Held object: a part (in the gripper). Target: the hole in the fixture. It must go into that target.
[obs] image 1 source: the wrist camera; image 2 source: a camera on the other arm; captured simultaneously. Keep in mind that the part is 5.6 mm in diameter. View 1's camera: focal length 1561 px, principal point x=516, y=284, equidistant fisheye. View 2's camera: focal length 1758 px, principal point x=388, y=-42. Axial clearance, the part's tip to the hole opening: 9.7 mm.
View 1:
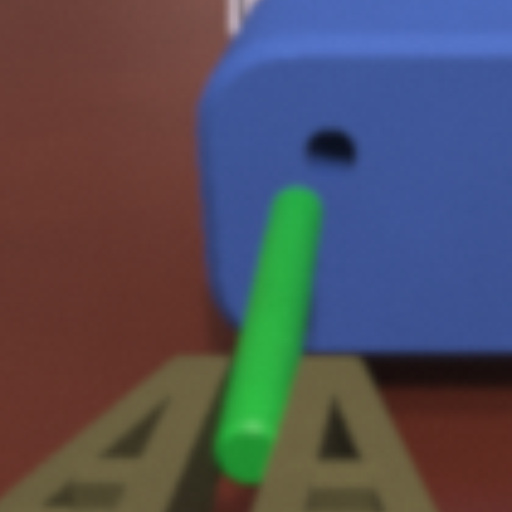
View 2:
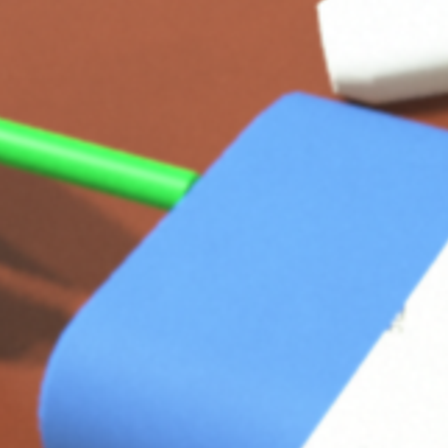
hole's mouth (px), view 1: x=330, y=153
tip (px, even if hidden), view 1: x=297, y=210
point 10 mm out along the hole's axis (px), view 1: x=321, y=186
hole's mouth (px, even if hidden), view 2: x=248, y=211
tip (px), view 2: x=197, y=196
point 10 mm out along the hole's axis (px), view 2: x=180, y=191
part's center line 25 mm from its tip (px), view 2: x=32, y=150
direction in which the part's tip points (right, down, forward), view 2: [0.91, 0.19, -0.38]
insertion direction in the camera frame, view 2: [0.88, 0.19, -0.43]
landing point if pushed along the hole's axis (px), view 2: x=263, y=216
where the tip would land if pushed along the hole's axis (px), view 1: x=307, y=177
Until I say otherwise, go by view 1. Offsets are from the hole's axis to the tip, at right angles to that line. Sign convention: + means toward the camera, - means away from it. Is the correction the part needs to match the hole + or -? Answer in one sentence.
The correction is +.
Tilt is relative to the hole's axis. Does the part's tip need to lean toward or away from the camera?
It needs to lean toward the camera.
